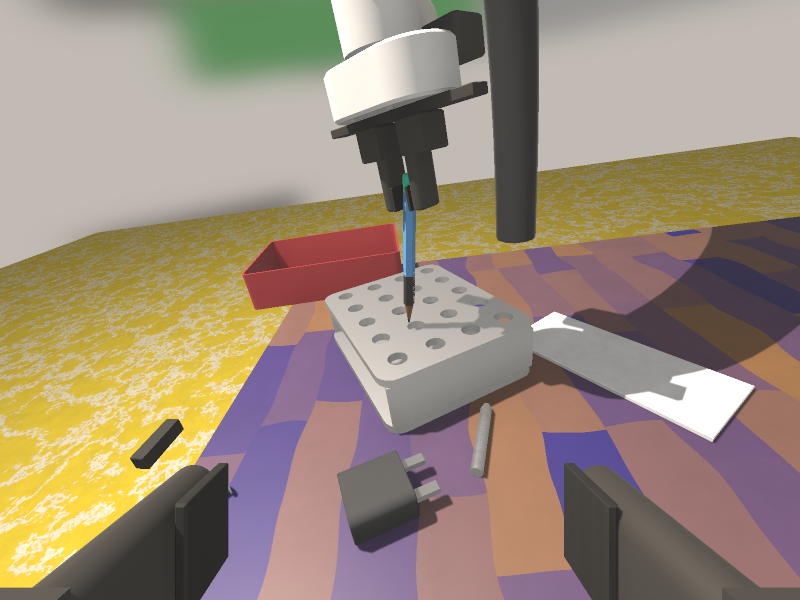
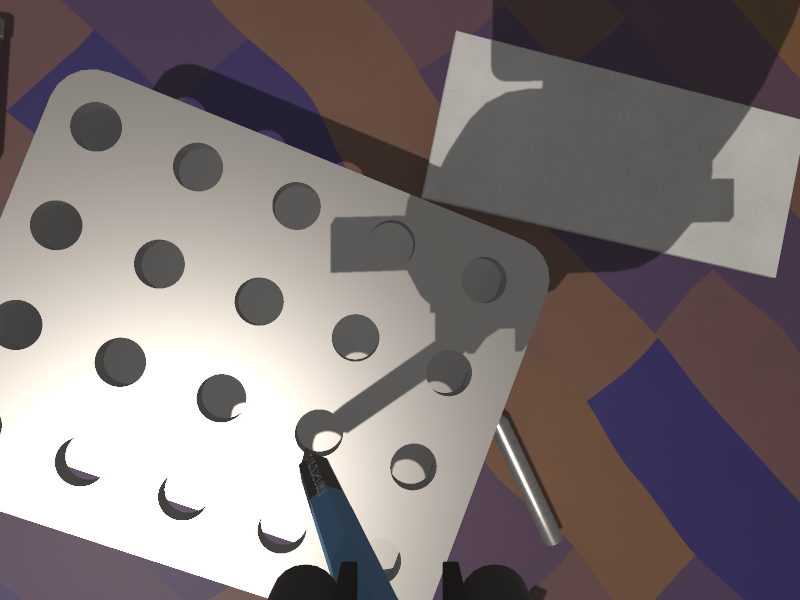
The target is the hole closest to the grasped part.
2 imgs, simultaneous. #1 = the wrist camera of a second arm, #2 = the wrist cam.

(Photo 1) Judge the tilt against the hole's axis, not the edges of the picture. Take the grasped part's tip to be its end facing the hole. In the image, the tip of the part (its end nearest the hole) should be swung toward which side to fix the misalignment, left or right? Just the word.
right
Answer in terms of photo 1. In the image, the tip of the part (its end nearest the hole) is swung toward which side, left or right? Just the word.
left
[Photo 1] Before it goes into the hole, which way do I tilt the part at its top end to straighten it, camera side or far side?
Far side
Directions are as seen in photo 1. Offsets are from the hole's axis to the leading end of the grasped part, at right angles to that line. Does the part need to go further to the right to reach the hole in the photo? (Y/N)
Y
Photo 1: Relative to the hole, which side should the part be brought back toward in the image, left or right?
Right
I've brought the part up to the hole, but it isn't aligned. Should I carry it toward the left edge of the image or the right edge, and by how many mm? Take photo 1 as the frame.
The right edge, 6 mm
